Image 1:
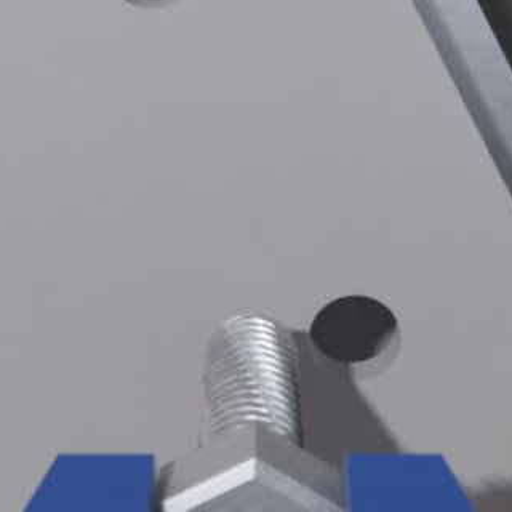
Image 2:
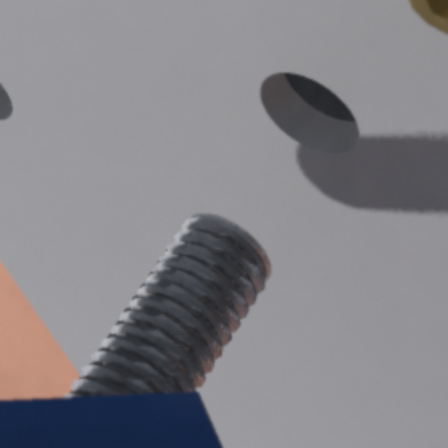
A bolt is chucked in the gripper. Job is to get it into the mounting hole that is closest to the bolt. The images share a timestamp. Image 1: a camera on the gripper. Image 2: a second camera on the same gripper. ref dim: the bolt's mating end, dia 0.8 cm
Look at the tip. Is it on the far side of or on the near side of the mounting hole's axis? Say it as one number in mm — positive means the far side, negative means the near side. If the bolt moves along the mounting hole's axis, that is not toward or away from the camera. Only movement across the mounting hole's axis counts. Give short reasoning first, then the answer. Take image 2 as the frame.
Image 2: tip at (229, 246), mounting hole at (308, 113)
Image 1: tip at (251, 354), mounting hole at (354, 338)
Let g be the gap along the axis, d the offset away from image 2's camera, and s the offset to the right in image 2
s ≈ 0.6 mm
In image 2 it looks 12.0 mm out along the axis: 0.83 g + 0.56 d = 12.0
In image 1 it looks -8.9 mm across the axis (right is positive): -0.89 d - 0.46 s = -8.9
Solving: g = 7.9 mm, d = 9.7 mm
Answer: 9.7
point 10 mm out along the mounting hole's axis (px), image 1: (363, 393)
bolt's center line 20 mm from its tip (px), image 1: (250, 489)
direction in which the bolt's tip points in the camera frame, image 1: [-0.02, -0.17, 0.98]
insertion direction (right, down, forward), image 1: [-0.02, -0.17, 0.98]
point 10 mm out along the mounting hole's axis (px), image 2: (244, 209)
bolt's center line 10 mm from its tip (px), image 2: (162, 347)
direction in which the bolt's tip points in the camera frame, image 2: [0.54, -0.60, 0.59]
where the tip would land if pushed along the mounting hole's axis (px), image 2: (278, 173)
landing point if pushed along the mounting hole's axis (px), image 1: (251, 312)
